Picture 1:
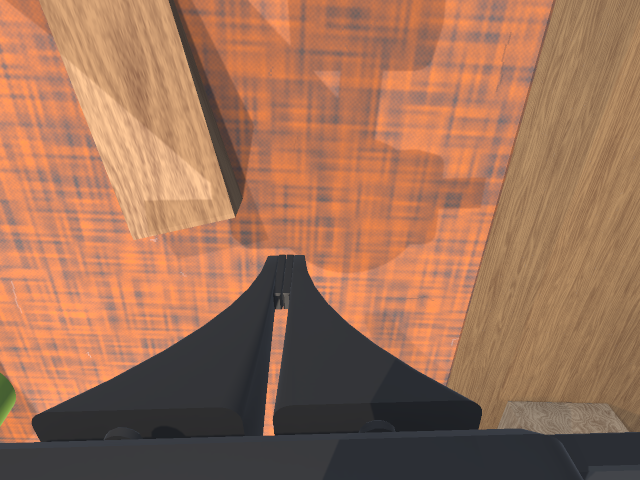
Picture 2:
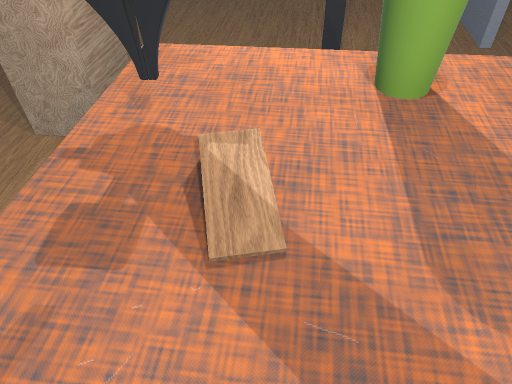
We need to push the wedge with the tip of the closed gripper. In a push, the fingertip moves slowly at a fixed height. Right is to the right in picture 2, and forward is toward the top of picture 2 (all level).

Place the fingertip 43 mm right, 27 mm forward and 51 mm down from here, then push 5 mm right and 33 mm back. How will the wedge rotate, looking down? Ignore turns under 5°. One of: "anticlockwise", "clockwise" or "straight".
straight
